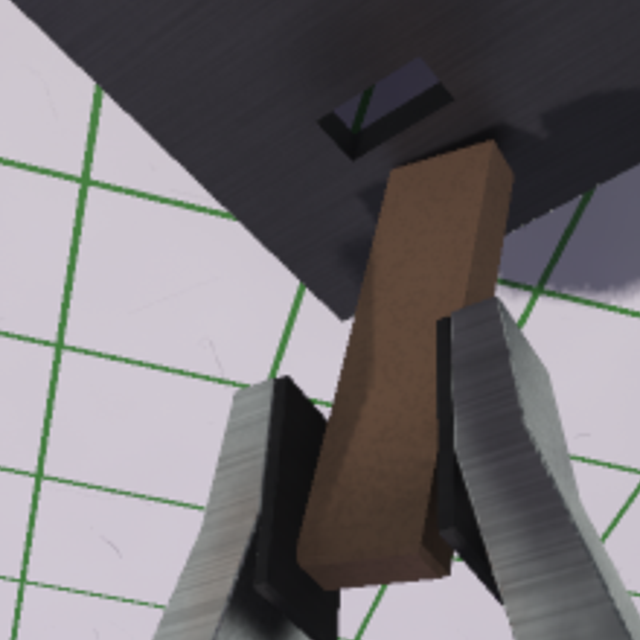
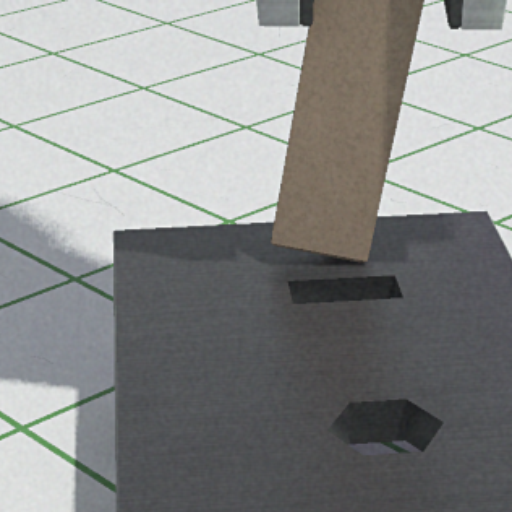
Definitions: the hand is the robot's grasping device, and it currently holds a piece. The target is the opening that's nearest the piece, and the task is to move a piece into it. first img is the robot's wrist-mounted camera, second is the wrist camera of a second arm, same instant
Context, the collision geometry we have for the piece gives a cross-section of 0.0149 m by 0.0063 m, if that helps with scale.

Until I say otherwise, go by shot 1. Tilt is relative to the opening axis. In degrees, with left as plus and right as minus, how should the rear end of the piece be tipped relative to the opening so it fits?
-9°
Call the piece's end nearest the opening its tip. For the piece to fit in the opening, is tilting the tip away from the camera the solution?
Yes
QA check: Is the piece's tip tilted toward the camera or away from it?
The tip is tilted 7° toward the camera.
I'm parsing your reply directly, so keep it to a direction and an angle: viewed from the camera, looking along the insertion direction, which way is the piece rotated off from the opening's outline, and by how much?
clockwise 8°
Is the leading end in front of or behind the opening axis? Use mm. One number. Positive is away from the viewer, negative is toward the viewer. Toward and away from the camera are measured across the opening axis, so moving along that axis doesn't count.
8.0
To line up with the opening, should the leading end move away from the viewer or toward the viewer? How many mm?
Toward, 8.0 mm
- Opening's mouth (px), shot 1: (384, 110)
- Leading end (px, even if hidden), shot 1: (452, 168)
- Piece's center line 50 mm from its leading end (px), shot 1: (386, 492)
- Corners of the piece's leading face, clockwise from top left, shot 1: (398, 168), (491, 141), (507, 169), (416, 194)
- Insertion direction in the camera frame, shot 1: [0.03, -0.70, 0.72]
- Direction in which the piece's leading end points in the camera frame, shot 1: [0.18, -0.77, 0.61]
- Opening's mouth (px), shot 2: (344, 289)
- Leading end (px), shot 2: (319, 248)
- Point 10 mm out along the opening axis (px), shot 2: (345, 225)
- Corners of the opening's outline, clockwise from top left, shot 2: (287, 281), (395, 275), (403, 297), (292, 304)
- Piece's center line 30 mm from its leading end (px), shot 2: (358, 50)
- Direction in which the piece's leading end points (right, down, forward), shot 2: [-0.19, 0.80, 0.57]
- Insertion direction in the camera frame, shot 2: [0.00, 0.80, 0.60]
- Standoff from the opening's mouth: 1.5 mm
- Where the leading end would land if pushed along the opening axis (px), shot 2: (319, 257)
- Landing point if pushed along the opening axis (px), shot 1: (452, 161)
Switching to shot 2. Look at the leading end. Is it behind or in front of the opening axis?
Behind
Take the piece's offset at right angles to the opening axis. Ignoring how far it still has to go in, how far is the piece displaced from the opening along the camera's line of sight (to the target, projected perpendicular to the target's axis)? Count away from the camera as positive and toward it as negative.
+11.2 mm
